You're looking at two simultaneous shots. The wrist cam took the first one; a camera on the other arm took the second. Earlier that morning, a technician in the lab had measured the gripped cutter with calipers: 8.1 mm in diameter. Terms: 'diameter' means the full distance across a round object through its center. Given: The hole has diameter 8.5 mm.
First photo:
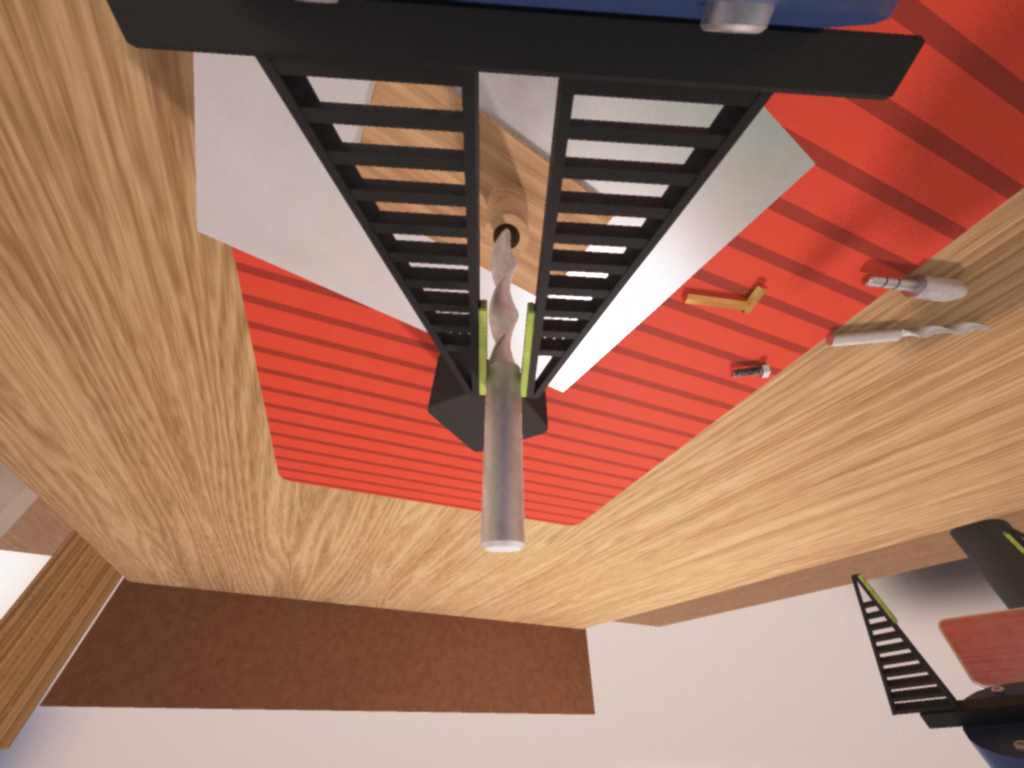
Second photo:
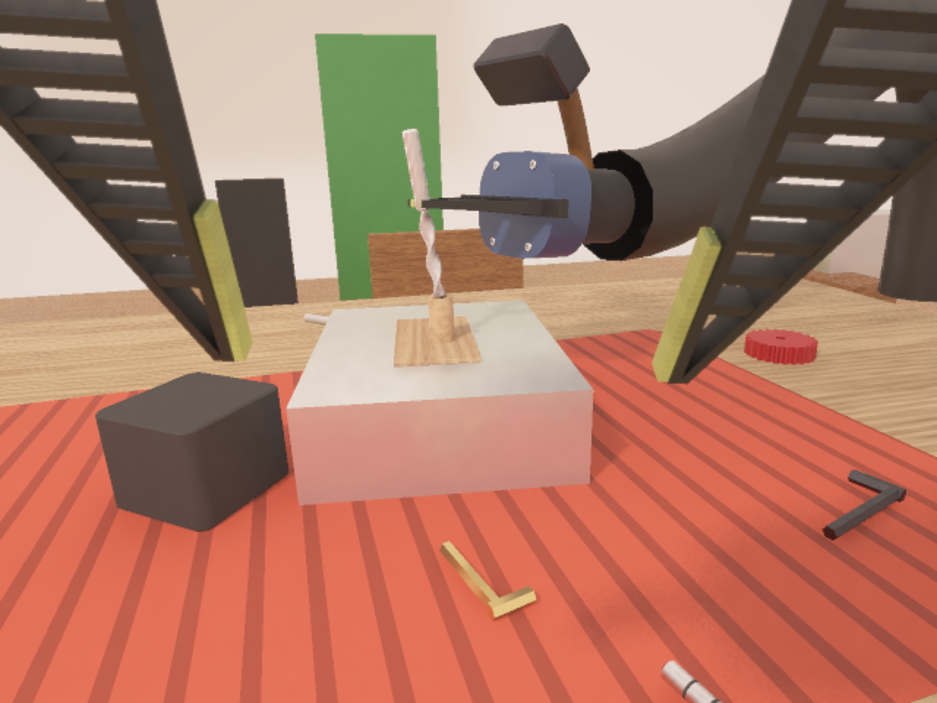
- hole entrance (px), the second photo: [440, 296]
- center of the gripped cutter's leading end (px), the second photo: [439, 295]
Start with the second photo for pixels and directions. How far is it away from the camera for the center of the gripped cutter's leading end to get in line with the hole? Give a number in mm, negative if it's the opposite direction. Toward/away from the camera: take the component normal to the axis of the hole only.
-0.2
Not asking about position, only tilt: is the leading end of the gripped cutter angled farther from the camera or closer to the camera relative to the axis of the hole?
farther
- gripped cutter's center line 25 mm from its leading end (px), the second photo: [431, 252]
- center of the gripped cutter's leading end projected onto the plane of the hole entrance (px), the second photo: [439, 296]
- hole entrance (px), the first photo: [506, 237]
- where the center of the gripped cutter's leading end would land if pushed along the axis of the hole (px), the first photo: [504, 238]
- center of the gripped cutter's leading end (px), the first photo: [504, 239]
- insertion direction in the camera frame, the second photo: [0.03, 0.95, 0.31]
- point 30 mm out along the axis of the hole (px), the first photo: [504, 291]
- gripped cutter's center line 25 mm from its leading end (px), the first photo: [504, 296]
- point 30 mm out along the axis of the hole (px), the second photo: [438, 243]
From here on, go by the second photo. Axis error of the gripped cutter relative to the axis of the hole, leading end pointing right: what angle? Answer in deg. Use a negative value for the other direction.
7
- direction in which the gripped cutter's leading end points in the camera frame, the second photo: [0.15, 0.90, 0.41]
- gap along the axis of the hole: 0.8 mm
